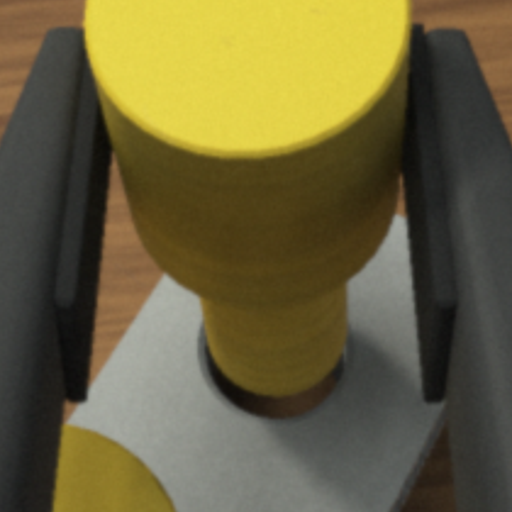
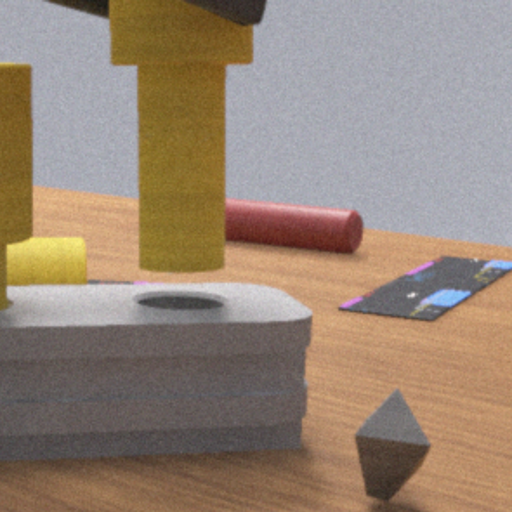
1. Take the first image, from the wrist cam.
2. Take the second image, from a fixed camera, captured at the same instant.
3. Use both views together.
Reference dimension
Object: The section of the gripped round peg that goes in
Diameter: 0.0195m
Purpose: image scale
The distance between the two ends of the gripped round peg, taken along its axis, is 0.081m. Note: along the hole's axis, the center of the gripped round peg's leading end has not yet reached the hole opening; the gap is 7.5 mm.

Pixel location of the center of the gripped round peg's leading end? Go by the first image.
(276, 326)

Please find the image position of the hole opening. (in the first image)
(275, 345)

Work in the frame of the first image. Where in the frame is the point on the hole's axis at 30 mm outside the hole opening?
(278, 259)

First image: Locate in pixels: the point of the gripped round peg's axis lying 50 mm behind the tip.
(261, 158)

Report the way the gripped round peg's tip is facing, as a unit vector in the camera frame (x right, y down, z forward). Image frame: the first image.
[0.04, 0.59, 0.81]

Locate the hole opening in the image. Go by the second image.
(180, 299)

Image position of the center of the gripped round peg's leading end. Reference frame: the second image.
(181, 267)

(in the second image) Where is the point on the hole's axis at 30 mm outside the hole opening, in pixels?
(184, 166)

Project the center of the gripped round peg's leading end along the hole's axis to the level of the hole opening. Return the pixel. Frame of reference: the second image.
(181, 299)

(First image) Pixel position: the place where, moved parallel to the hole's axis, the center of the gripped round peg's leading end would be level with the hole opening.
(276, 345)

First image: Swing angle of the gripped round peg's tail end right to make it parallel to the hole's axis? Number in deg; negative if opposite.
+3

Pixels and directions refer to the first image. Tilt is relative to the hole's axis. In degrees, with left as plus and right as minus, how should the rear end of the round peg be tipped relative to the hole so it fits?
-3°
